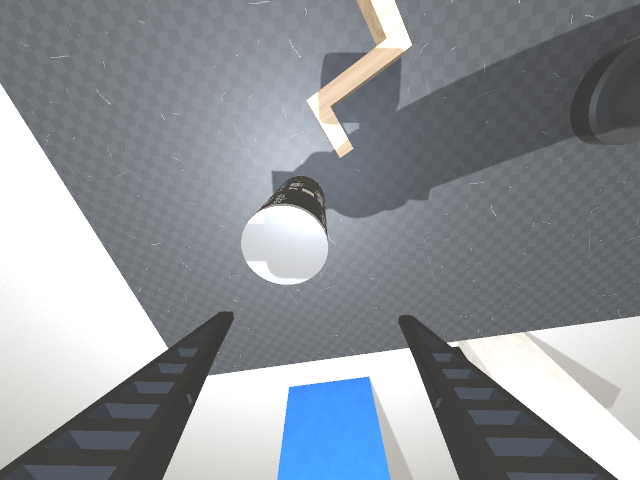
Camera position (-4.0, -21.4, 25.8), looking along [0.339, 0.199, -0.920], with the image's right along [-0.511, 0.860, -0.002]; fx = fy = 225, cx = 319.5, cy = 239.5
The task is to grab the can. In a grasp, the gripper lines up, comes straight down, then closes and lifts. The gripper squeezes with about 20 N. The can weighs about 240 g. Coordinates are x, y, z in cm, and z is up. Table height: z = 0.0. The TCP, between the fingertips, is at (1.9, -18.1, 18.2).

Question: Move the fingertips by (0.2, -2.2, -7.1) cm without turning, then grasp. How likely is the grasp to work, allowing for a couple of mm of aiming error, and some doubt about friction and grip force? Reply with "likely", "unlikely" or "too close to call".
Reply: likely

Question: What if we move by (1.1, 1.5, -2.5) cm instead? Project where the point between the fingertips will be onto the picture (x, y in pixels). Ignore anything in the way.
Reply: (330, 308)

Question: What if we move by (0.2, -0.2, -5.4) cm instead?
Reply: (314, 259)

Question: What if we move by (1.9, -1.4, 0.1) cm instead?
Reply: (268, 334)
